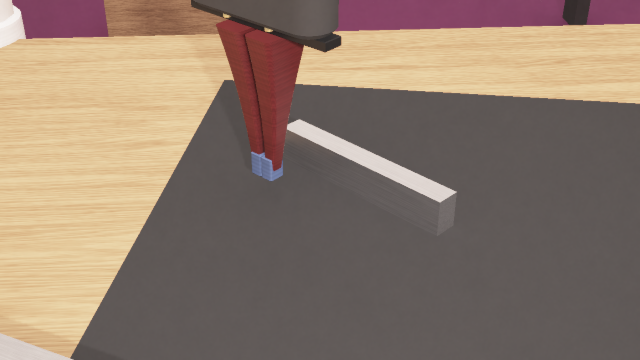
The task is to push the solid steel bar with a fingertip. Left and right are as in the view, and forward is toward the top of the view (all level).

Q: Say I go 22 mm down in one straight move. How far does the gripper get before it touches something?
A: About 13 mm
